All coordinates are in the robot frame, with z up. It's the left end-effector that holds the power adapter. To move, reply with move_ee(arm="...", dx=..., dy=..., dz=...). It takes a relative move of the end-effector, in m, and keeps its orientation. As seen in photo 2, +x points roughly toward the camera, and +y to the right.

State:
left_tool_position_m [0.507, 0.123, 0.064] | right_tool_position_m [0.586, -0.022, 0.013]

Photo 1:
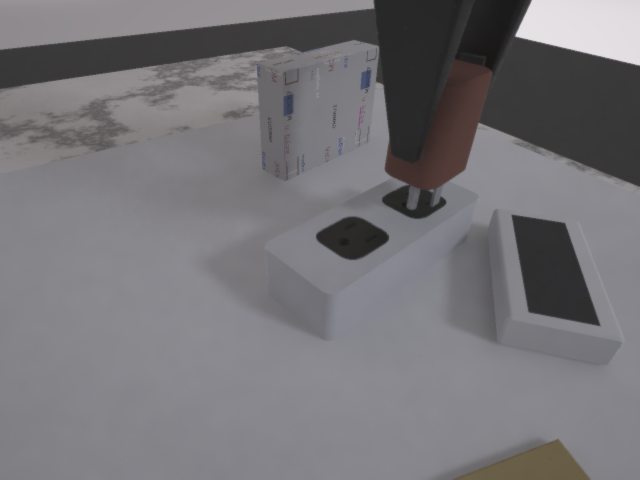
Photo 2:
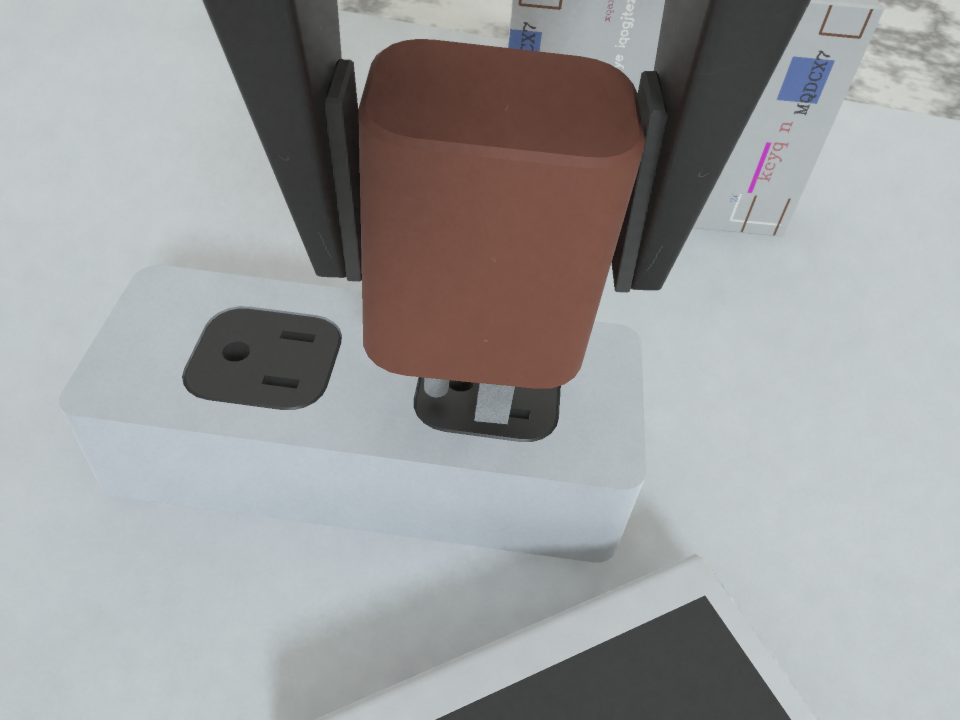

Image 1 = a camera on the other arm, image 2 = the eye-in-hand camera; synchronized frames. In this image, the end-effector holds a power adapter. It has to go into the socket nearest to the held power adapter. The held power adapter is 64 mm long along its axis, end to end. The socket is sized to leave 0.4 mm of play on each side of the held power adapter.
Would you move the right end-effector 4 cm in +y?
move_ee(arm="right", dx=0.000, dy=0.040, dz=0.000)
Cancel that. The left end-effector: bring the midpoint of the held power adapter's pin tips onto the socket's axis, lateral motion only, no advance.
move_ee(arm="left", dx=-0.005, dy=0.004, dz=0.000)
